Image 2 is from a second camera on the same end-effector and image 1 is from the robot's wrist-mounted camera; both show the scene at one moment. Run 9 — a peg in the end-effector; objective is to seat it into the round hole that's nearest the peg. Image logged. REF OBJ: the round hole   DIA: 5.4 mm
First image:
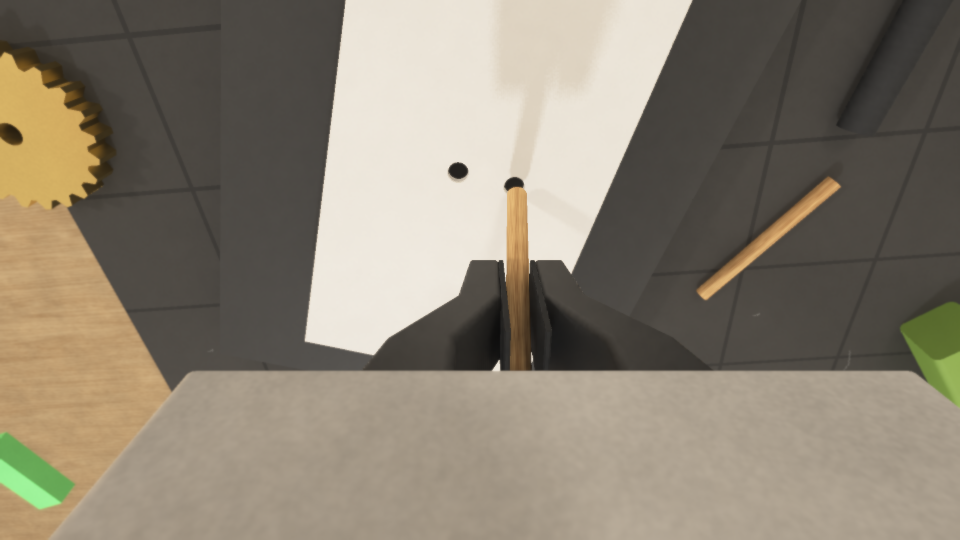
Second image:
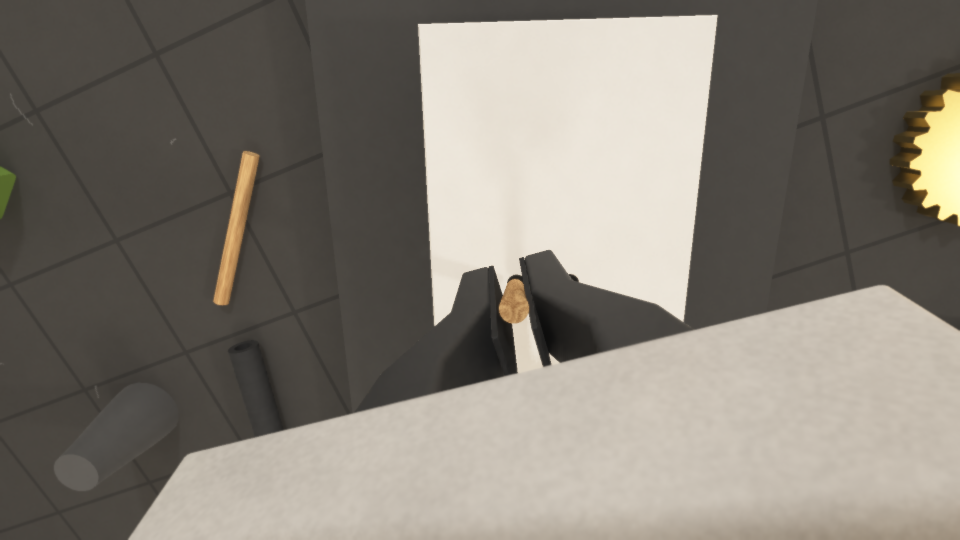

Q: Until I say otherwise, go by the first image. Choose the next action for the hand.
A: Tilt the peg's tail end 5 degrees to the right and 16 degrees nearer to the camera, pivoting on its tip. Then guide it straight in.
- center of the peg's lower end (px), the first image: [516, 194]
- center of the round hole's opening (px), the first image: [514, 186]
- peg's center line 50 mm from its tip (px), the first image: [518, 364]
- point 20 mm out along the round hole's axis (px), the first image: [519, 221]
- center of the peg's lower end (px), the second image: [515, 288]
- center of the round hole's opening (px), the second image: [516, 283]
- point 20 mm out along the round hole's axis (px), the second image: [519, 310]
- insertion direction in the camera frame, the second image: [0.04, -0.31, 0.95]
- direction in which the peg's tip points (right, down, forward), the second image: [0.07, -0.03, 1.00]
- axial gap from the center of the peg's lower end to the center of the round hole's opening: 4.3 mm
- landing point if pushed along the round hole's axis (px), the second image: [514, 283]
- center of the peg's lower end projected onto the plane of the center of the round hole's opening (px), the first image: [515, 188]
